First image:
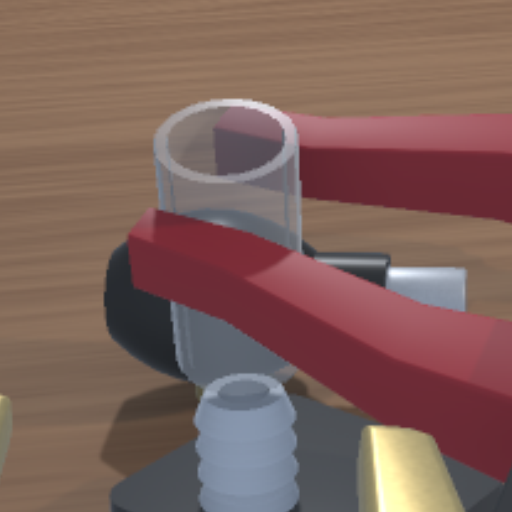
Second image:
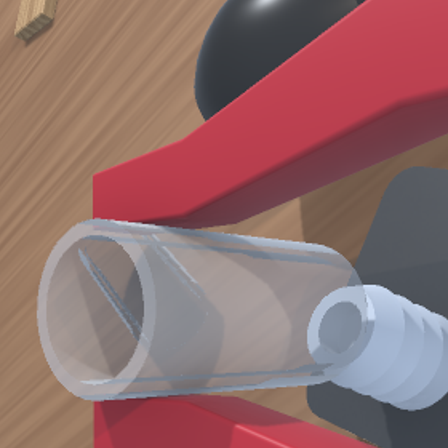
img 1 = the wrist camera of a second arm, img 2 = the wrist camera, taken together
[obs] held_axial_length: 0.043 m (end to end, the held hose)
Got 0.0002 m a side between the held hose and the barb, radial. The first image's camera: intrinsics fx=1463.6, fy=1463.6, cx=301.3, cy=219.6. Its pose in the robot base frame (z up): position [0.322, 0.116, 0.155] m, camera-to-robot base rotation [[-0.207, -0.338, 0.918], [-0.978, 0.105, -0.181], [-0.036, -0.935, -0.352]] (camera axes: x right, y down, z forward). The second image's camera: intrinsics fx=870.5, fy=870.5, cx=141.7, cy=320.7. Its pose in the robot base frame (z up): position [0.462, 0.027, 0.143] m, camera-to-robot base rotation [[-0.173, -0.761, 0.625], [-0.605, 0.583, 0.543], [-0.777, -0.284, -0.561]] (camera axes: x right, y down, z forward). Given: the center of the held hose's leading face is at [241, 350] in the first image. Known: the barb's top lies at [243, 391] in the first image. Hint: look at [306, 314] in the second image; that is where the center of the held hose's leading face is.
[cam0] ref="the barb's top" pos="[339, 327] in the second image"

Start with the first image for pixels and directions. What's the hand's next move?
Tilt the held hose's rear end 18 deg farther from the camera, pivoting on its leading end. Then slide it straight on.
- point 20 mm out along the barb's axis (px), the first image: [237, 283]
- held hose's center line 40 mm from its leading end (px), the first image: [227, 158]
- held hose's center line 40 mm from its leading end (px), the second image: [113, 310]
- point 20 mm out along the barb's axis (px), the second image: [250, 289]
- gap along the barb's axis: 7.8 mm
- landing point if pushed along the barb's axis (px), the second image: [339, 328]
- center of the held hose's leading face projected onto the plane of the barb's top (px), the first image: [243, 392]
